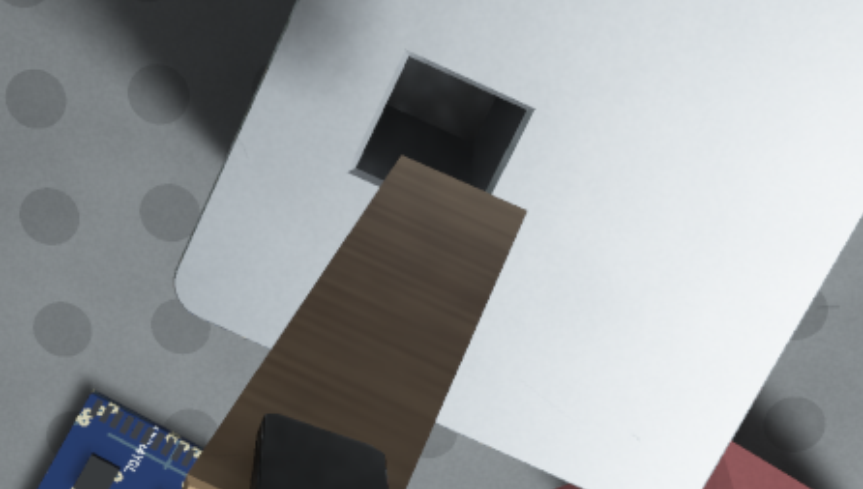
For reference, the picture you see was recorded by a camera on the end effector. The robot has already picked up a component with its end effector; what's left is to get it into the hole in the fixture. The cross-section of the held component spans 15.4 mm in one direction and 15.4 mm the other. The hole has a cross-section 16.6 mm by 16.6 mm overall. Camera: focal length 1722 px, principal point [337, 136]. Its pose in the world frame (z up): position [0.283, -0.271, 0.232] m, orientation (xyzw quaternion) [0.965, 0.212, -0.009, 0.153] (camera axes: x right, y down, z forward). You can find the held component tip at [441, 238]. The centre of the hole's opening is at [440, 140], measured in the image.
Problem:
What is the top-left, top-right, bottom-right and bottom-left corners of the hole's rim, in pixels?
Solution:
[408, 57], [527, 111], [470, 222], [354, 169]
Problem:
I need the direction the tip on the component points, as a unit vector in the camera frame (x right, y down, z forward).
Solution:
[0.26, -0.33, 0.91]
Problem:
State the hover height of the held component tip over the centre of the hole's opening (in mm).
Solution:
27 mm
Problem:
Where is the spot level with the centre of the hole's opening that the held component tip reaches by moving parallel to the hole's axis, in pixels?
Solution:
[446, 166]
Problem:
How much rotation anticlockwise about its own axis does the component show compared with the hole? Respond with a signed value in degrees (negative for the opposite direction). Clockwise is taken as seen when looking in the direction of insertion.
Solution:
4
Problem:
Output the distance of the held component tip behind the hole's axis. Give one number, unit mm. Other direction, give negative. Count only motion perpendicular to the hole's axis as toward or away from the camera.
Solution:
3
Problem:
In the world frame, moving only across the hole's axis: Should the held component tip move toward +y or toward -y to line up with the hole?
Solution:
+y
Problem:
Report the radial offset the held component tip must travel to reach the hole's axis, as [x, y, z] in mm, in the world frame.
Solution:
[-2.2, 2.7, 0.0]
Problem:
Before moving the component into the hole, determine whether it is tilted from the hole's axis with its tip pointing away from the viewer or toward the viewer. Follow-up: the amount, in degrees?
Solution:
Toward, 4°
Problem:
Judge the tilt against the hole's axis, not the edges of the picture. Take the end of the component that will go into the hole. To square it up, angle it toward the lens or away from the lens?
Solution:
Away from the lens
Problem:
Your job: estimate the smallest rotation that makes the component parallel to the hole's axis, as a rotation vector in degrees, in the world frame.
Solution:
[-7, 8, 0]
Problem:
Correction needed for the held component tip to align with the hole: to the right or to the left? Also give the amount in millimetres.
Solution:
Left, 1 mm
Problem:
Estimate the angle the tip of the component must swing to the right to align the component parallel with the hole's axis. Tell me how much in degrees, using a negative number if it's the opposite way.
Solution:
-10
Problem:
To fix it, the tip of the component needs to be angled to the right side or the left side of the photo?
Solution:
It needs to be angled to the left side.
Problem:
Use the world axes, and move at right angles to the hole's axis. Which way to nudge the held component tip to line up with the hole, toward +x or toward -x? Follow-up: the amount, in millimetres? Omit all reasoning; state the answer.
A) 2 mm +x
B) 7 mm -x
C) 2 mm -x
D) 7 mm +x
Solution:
C
